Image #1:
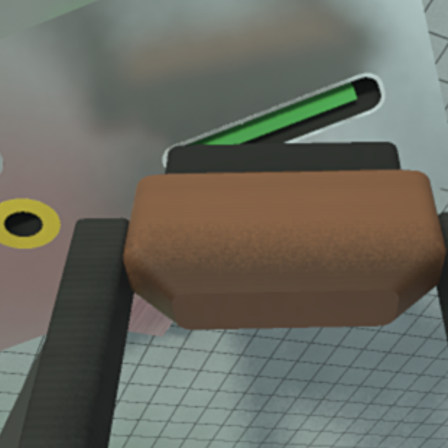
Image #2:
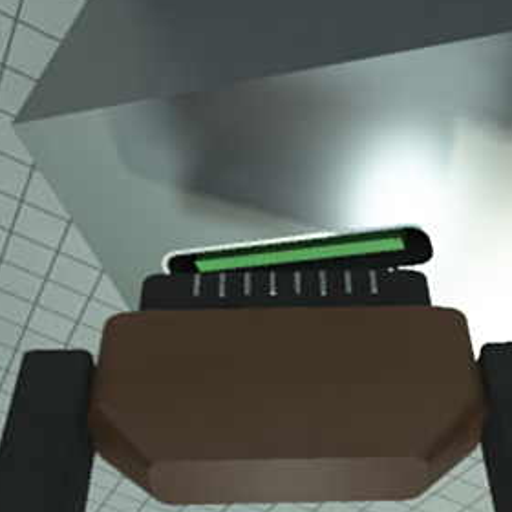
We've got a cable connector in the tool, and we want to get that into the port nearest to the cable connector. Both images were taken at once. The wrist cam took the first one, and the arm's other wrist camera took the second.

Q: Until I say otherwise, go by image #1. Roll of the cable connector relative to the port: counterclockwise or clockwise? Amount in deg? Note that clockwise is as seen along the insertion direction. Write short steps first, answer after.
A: Across its leading end, its midline runs from (168, 159) to (396, 154)
Matched to the port, that would run from (177, 182) to (395, 129)
So it's rolled about 17° clockwise
=> Clockwise, 17 degrees
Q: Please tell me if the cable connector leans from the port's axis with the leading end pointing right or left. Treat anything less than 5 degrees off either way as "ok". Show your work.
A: Leading end at (283, 157)
20 mm back along its center line: (285, 264)
If it were straight, that would be at (312, 257)
The difference has a component of 28.1 px left
At about 7.8 px/mm, that's 28.1 / 7.8 = 3.6 mm
Its back end leans asin(3.6 / 20) = 10° that way, so its leading end points right
=> Right
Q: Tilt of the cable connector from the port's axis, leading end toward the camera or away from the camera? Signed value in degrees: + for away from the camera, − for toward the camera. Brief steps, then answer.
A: If it were straight, the cable connector would be seen about 42° from end-on
It's seen about 44° from end-on
Its back end leans 44 - 42 = 2° away from the camera, so its leading end points toward the camera
=> -2
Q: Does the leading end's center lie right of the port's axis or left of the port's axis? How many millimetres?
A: Right, 0.1 mm
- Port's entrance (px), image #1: (273, 128)
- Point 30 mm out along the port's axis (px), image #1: (317, 278)
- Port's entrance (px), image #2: (295, 259)
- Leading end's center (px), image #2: (285, 288)
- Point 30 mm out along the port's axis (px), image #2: (250, 468)
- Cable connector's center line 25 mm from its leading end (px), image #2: (288, 464)
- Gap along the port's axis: 5.7 mm
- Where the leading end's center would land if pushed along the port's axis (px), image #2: (292, 254)
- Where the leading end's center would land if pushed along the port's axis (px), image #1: (276, 133)
